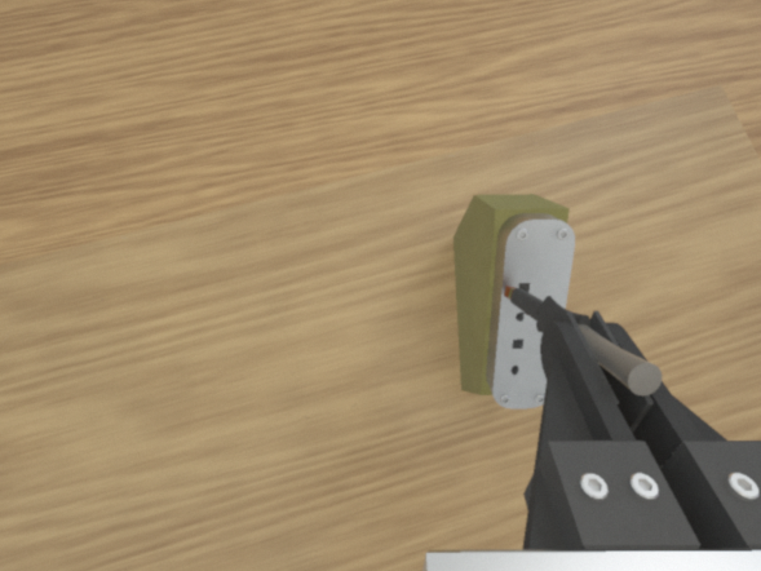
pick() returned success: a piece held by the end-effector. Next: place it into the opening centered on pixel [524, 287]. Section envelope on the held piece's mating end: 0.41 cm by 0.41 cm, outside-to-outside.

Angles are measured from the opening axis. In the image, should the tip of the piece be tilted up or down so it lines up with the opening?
up

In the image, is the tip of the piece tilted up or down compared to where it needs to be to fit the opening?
down

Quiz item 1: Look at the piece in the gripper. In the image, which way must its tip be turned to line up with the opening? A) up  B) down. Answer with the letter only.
A

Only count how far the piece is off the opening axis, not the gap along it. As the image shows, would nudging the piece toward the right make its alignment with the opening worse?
No

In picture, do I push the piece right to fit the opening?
Yes

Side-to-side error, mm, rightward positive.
-6.4 mm
